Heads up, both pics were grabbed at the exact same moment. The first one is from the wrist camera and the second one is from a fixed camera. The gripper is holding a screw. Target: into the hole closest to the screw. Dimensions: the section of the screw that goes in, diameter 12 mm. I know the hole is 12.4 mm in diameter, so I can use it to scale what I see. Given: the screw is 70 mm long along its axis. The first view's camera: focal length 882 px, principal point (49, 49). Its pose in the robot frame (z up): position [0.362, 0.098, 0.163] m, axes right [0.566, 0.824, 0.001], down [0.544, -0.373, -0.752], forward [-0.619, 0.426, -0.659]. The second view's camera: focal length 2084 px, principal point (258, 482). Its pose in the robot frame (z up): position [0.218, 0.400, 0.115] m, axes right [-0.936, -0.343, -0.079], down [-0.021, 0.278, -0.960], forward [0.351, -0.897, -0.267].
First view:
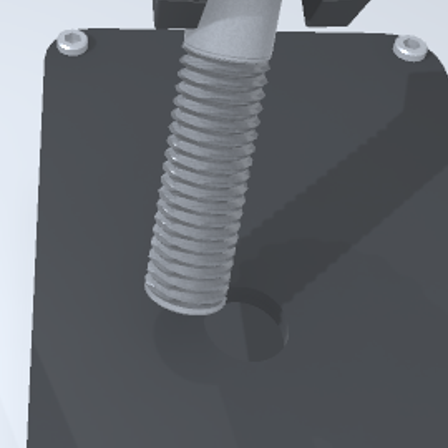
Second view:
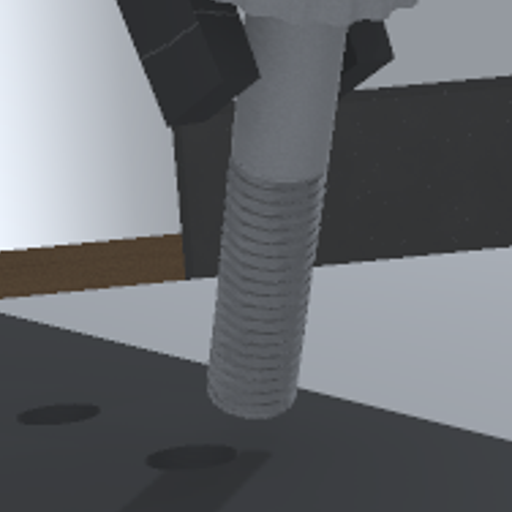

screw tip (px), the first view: (184, 294)
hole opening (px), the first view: (246, 322)
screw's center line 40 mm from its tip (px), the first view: (231, 22)
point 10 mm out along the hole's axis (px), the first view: (256, 283)
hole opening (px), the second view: (191, 457)
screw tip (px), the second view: (251, 392)
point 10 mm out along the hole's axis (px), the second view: (184, 381)
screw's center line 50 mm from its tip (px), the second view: (292, 53)
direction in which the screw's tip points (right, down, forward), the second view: [-0.10, 0.74, 0.66]
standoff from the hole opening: 7 mm
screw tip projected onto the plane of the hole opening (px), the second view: (255, 442)
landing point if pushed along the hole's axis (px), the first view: (179, 320)
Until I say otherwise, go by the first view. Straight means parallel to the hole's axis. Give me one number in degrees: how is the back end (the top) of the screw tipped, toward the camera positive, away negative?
-27.8°
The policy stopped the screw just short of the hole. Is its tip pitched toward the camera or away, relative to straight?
Its tip is pitched toward the camera.
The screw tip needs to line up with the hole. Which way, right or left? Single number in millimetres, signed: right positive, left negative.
+9
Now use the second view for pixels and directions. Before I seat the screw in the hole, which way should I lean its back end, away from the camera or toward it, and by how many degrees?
Away from the camera, by 26.6 degrees.
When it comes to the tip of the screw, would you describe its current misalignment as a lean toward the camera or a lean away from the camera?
Away
